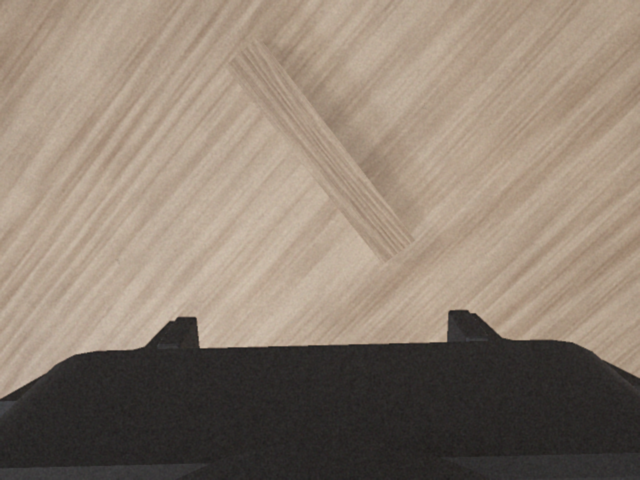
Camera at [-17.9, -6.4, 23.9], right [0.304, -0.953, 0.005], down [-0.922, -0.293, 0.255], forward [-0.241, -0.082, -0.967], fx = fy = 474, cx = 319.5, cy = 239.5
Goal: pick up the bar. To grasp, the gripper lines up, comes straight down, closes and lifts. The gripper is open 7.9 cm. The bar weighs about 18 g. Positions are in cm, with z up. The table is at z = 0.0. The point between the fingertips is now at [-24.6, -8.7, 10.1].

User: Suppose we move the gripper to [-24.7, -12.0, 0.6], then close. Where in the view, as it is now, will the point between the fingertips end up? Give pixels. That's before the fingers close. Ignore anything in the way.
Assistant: [380, 278]

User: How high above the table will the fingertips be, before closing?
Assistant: 0.6 cm

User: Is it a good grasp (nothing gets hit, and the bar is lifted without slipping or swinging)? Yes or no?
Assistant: No
